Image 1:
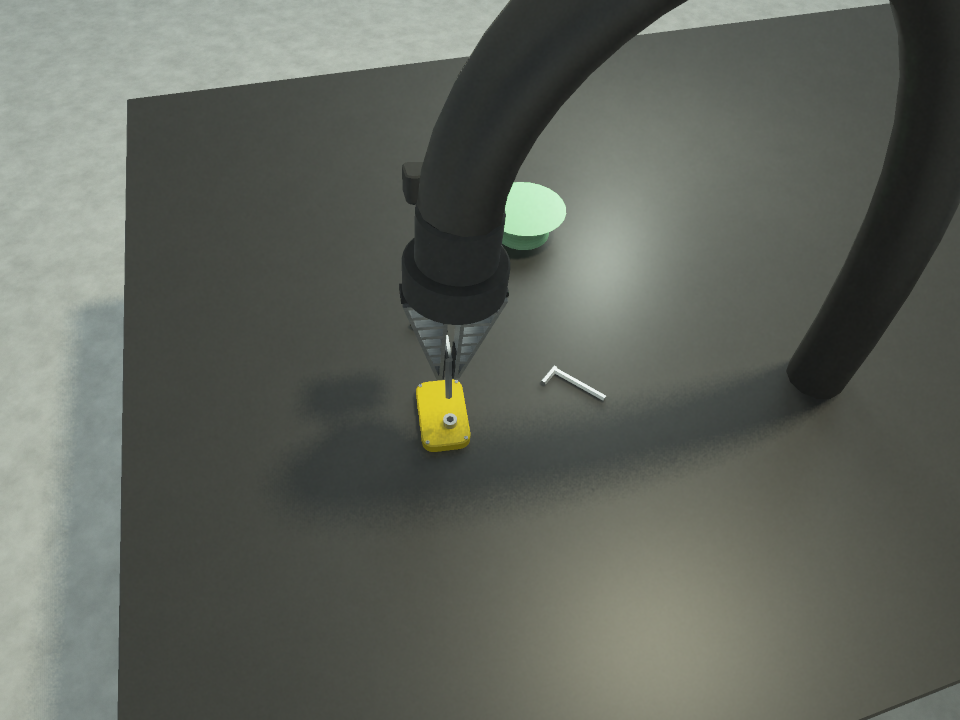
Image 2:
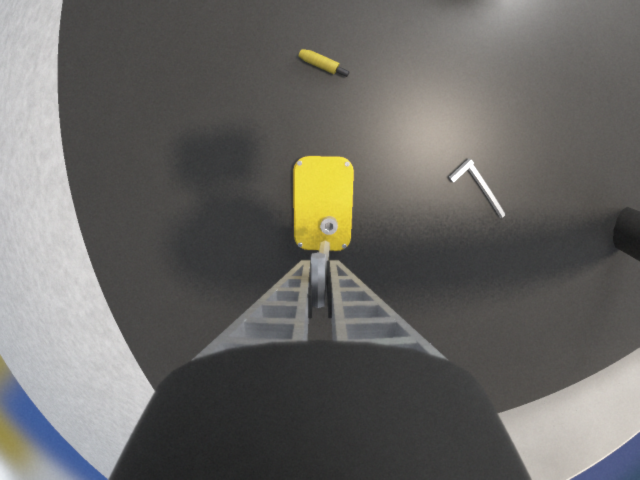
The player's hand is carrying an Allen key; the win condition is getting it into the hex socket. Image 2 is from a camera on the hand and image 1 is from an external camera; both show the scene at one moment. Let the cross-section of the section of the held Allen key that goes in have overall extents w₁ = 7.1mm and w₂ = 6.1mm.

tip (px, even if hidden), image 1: [448, 396]
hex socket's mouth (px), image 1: [450, 419]
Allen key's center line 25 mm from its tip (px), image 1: [448, 382]
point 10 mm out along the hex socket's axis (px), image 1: [450, 413]
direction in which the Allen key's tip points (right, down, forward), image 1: [-0.03, 0.58, 0.81]
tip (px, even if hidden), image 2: [325, 244]
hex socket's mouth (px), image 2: [329, 226]
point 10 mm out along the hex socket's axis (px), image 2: [328, 230]
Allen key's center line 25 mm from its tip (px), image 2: [323, 260]
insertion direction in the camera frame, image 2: [0.06, -0.33, 0.94]
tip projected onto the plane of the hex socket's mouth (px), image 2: [327, 227]
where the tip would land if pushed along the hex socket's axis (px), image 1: [448, 419]
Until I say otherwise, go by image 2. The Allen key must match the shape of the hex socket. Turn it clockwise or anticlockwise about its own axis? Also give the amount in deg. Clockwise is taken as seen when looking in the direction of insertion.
Can't tell exactly from this view: somewhere between 22 deg clockwise and 7 deg anticlockwise. A closer look or another angle would help.
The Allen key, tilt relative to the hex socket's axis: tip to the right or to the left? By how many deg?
0 deg
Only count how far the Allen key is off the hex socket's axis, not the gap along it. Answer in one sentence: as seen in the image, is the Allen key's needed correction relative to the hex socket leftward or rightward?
Its needed correction is rightward.
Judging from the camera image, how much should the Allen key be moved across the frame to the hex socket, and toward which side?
1.4 mm toward the right
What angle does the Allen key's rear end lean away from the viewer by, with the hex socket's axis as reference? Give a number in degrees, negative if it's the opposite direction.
3
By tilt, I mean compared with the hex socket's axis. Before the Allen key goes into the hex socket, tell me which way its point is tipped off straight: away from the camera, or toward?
Toward
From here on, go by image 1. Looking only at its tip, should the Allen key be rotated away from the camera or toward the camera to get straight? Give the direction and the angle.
Toward the camera, 3°
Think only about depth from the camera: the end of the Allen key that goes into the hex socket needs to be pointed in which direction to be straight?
Toward the camera
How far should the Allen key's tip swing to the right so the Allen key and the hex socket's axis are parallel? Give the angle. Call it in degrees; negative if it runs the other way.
0
